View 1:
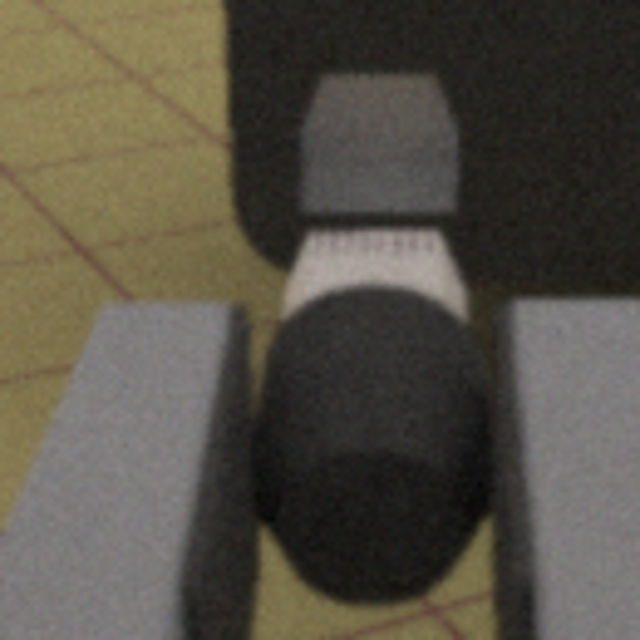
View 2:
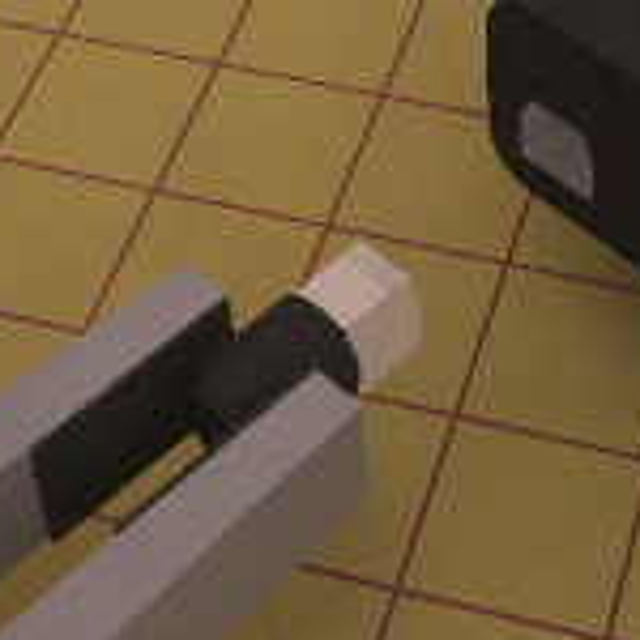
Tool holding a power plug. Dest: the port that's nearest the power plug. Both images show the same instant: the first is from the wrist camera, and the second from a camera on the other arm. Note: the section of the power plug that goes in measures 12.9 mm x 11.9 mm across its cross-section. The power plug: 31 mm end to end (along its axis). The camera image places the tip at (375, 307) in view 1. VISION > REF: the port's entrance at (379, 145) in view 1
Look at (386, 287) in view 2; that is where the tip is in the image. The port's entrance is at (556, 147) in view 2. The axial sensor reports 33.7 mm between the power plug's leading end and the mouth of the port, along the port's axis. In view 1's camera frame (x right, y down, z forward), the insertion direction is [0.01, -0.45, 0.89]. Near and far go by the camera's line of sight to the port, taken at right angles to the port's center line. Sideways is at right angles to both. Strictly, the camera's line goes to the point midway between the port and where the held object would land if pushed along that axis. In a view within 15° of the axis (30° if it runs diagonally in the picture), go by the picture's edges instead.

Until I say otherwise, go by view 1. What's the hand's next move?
It's lined up and straight, so push it straight in.
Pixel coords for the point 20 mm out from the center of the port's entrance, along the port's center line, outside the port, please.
(375, 233)
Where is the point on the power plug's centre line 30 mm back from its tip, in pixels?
(372, 520)
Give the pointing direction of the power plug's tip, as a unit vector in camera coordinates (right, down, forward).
[-0.01, -0.45, 0.89]
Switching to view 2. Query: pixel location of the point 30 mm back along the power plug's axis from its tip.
(219, 427)
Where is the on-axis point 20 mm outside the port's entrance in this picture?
(457, 227)
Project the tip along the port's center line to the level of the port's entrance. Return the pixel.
(557, 148)
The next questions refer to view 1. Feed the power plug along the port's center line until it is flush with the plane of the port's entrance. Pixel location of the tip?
(382, 145)
